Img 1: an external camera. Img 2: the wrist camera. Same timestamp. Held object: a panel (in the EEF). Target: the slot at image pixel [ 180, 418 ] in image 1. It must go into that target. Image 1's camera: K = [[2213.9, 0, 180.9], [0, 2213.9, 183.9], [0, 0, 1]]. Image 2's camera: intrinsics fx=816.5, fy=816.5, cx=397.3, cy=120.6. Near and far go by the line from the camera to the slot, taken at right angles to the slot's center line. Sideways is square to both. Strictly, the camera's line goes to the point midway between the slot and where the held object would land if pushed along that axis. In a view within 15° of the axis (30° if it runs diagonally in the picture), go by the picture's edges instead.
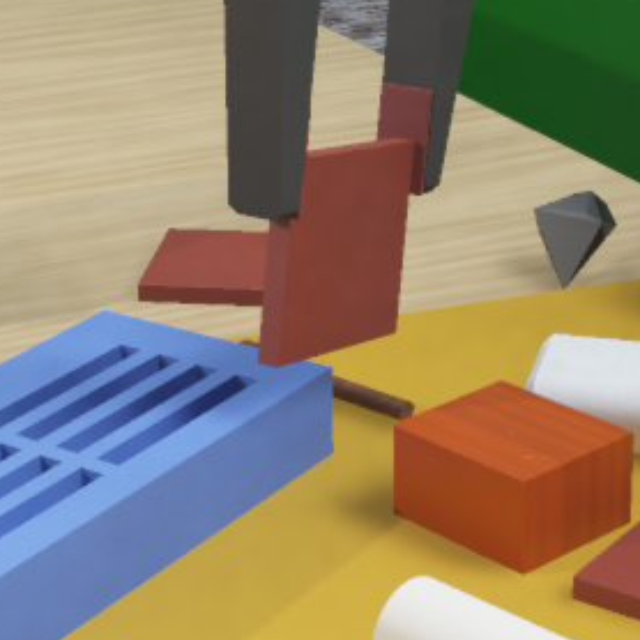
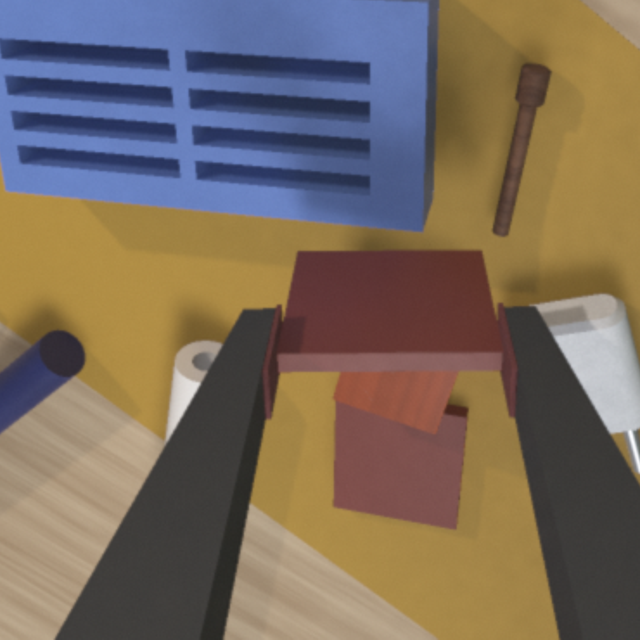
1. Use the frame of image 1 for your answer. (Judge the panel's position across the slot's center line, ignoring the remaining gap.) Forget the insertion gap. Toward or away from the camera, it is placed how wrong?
Too far away from the camera

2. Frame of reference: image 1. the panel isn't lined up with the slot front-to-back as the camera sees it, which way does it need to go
forward, toward the camera

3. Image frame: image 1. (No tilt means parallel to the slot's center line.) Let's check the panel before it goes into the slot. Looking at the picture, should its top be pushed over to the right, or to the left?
Left

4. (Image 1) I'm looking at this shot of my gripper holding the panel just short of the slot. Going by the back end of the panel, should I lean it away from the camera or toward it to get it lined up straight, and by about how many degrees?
Toward the camera, 9.4°

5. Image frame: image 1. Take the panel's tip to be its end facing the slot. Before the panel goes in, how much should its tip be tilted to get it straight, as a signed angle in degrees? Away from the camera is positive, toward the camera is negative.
+9.4°

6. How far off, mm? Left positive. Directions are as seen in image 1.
-29.8 mm

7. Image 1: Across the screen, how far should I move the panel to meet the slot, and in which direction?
29.8 mm to the left
